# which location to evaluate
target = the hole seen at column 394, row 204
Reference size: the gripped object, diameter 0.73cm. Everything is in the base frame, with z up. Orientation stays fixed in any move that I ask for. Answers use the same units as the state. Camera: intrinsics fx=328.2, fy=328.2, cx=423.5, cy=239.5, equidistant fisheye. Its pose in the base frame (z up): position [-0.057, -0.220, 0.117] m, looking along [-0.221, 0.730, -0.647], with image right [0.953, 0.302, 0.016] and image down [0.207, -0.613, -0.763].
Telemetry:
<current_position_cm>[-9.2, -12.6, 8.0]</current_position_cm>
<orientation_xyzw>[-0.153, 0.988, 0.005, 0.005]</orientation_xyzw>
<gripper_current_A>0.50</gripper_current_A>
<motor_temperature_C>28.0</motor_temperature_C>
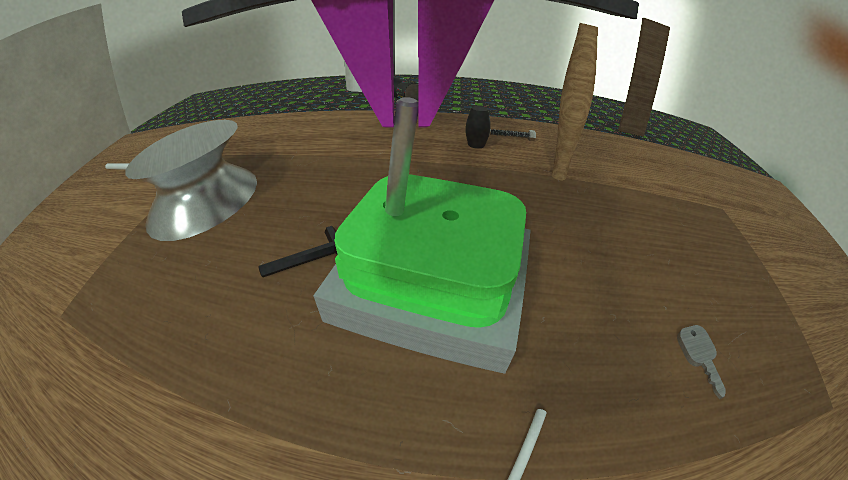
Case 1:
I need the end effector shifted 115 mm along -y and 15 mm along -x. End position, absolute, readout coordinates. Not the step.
[-10.7, -24.1, 8.0]
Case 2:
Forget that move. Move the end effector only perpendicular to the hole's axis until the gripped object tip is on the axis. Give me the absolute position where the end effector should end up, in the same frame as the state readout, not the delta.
[-9.5, -11.7, 8.0]
